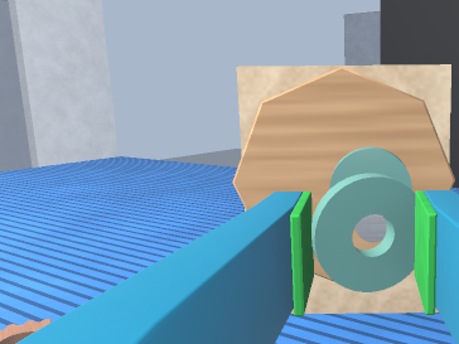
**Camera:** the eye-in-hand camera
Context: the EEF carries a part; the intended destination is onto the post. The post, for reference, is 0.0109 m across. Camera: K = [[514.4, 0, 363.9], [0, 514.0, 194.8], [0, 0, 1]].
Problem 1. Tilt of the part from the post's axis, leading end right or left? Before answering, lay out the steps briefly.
Leading end at (366, 229)
10 mm back along its center line: (378, 239)
If it were straight, that would be at (367, 240)
The difference has a component of 11.0 px right
At about 3.92 px/mm, that's 11.0 / 3.92 = 2.8 mm
Its back end leans asin(2.8 / 10) = 16° that way, so its leading end points left
So: left
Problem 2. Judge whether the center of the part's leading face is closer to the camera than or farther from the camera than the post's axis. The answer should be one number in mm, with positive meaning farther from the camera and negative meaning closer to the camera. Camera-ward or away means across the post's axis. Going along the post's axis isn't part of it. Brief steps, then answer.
Leading end at (366, 229), post at (373, 224)
Gap along the axis ≈ 5.8 mm
Pushed straight on, it lands at (366, 224)
Its miss has a component of 0.7 px closer to the camera
Scale that way ≈ 3.39 px/mm
Offset = 0.7 / 3.39 = 0.2 mm
So: -0.2
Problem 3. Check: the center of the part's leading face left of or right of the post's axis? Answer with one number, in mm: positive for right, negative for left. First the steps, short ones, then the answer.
Leading end at (366, 229), post at (373, 224)
Gap along the axis ≈ 5.8 mm
Pushed straight on, it lands at (366, 224)
Its miss has a component of 7.2 px left
Scale that way ≈ 3.51 px/mm
Offset = 7.2 / 3.51 = 2.1 mm
So: -2.1
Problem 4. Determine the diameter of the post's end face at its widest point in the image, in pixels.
38 px
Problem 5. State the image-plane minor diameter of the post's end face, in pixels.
37 px
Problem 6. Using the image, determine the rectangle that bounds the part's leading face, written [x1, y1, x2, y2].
[310, 173, 419, 283]
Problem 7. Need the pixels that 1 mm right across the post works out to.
3.5
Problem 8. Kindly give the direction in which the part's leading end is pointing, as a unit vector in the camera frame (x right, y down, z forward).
[-0.29, -0.20, 0.94]
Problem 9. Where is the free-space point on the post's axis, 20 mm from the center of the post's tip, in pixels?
(375, 245)
